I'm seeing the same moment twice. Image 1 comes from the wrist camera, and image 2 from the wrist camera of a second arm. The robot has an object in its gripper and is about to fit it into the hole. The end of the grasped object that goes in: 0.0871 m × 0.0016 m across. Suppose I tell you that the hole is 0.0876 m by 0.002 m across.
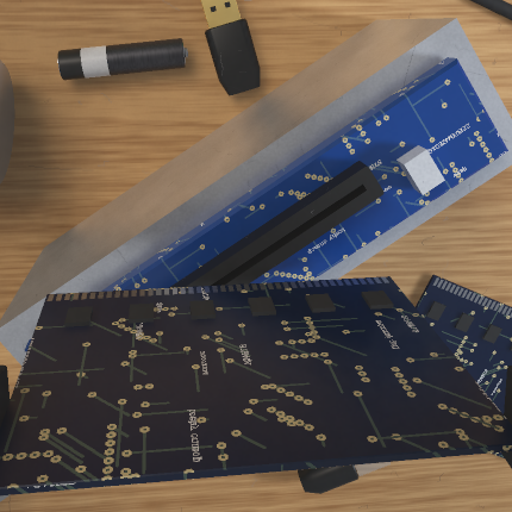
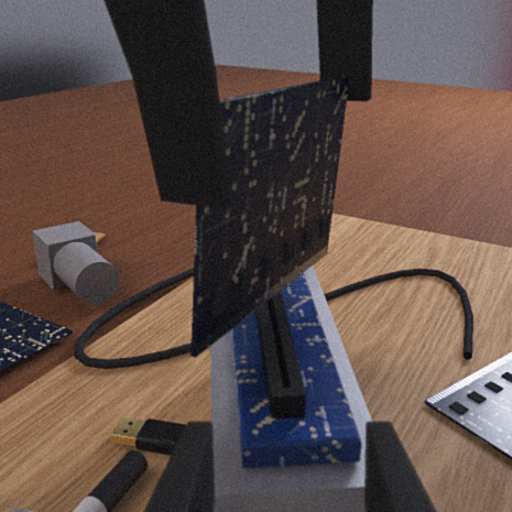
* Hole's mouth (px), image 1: (223,281)
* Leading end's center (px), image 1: (223,287)
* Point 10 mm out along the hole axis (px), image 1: (225,297)
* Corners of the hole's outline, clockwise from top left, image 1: (89,366), (357,187), (361,194), (94,371)
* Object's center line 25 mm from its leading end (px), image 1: (235,337)
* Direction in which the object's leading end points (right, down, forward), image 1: [-0.12, -0.30, 0.95]
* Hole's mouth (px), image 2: (270,306)
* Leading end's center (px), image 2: (271,296)
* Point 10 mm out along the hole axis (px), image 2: (271,278)
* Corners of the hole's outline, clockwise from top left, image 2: (257,254), (262,254), (290,383), (282,383)
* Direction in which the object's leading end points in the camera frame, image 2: [-0.08, 0.91, 0.39]
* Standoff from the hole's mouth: 0.004 m
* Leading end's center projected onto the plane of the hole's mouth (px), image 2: (271,306)
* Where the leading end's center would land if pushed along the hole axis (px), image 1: (222,281)

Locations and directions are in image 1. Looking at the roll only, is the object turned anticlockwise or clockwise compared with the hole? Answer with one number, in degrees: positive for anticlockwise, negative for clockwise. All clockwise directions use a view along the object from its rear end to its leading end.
-34

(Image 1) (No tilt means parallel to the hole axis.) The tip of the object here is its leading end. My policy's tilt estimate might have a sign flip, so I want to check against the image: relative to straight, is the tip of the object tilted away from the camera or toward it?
The tip is tilted toward the camera.

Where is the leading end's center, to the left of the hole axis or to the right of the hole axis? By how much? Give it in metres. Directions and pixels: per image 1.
0.000 m

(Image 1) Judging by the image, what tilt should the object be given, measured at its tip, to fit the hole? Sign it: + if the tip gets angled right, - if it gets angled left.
2°

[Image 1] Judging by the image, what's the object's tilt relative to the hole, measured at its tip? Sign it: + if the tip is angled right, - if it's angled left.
-2°
